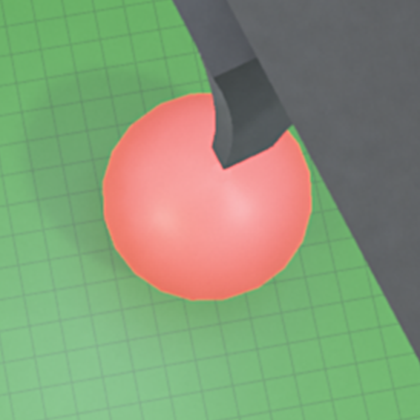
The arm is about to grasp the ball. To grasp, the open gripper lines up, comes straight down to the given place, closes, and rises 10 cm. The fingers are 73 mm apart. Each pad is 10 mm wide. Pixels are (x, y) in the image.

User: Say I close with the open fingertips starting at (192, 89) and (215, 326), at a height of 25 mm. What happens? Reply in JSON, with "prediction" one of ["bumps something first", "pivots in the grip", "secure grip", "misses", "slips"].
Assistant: {"prediction": "secure grip"}
